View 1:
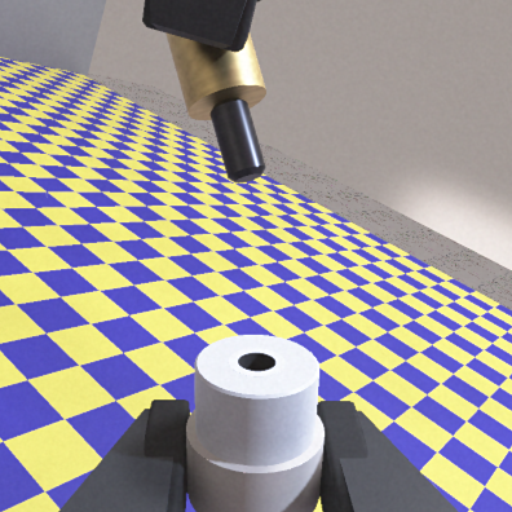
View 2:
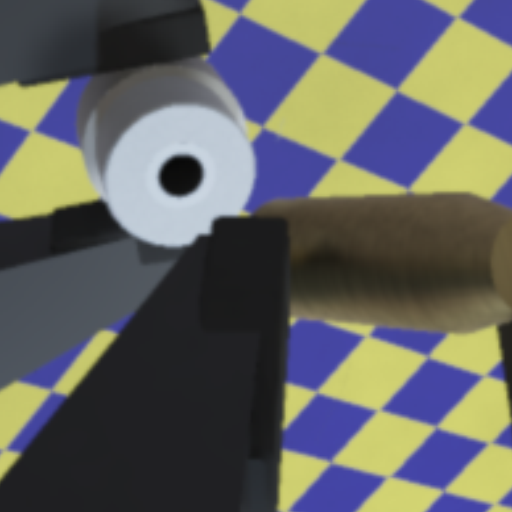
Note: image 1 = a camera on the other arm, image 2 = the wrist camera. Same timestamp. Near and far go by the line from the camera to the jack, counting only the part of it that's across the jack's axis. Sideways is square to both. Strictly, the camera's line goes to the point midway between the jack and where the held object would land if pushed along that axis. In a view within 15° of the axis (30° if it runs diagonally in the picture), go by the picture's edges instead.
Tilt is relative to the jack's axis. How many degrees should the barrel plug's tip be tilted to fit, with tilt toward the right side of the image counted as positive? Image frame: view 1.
-17°
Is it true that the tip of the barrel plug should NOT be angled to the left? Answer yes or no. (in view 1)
no
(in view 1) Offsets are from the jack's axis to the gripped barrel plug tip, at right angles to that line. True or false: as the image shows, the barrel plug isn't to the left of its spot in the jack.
False
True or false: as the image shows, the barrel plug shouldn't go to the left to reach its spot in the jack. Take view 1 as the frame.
True
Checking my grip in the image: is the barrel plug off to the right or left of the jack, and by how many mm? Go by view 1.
Left, 1.9 mm
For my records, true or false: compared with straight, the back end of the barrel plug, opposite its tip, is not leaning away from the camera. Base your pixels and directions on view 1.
False
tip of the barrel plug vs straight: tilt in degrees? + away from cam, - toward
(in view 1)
-24°
